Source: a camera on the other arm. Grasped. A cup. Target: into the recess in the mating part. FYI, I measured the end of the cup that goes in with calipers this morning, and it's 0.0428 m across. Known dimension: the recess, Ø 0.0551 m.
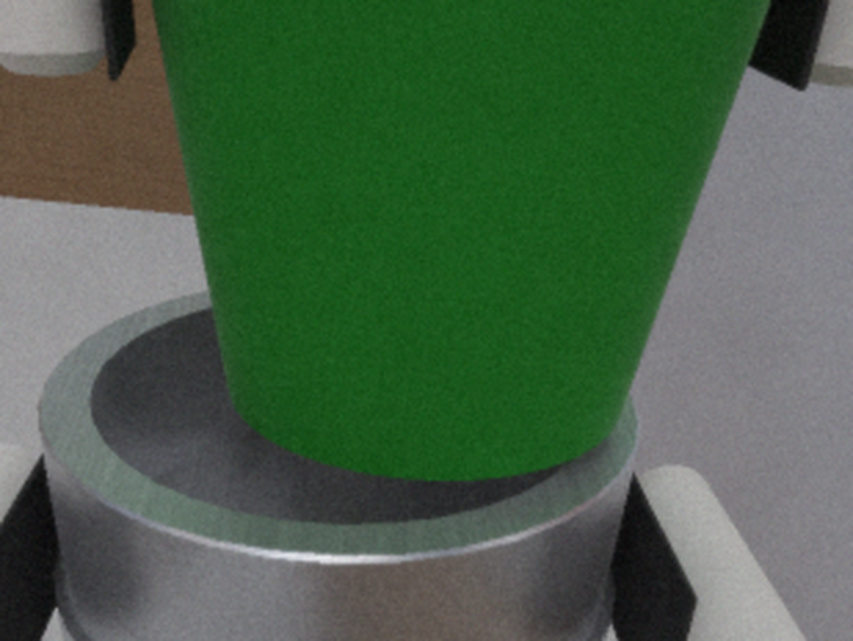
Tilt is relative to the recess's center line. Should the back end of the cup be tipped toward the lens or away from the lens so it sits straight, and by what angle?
Toward the lens, 2°
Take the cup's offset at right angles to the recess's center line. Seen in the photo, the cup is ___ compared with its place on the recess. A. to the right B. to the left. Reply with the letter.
A
